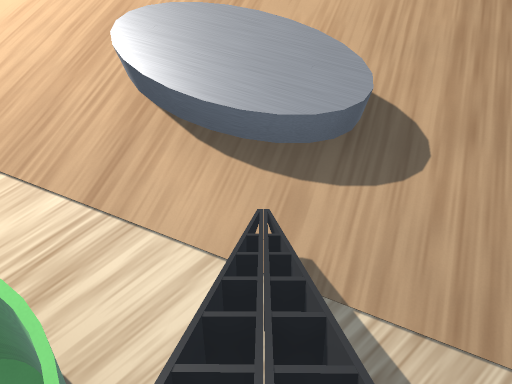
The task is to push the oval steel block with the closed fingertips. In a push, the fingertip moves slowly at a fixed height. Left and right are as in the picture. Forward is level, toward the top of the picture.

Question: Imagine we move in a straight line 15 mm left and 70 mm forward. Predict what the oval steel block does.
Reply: It slides along with almost no turn.
